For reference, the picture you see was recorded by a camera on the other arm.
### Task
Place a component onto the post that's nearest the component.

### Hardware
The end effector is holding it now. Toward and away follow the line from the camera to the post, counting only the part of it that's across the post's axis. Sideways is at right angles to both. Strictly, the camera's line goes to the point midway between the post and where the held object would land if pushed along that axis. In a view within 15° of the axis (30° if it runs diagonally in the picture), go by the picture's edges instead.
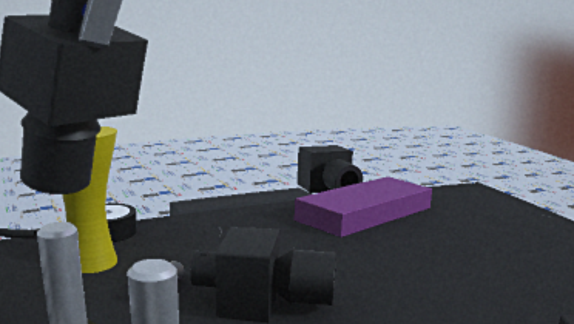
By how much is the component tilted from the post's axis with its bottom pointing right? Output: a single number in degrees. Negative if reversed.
-9
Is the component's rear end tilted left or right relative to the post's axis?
right
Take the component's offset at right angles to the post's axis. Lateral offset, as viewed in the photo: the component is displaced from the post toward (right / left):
Right
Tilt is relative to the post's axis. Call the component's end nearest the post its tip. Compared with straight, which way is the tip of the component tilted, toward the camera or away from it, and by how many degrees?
Away from the camera, 13°
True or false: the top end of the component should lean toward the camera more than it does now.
False
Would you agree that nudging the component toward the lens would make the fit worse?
Yes
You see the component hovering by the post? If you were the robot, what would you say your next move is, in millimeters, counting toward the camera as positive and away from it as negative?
-9.7 mm
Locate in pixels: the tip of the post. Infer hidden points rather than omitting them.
(56, 227)
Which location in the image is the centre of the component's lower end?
(55, 177)
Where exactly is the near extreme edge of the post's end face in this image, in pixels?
(57, 232)
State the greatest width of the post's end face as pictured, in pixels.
31 px
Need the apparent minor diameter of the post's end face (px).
10 px
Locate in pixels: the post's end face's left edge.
(41, 228)
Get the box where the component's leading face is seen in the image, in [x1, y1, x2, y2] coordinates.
[20, 162, 90, 194]
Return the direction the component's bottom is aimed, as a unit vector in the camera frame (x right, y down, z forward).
[-0.26, 0.81, 0.52]
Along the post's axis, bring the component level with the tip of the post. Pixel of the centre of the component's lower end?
(60, 233)
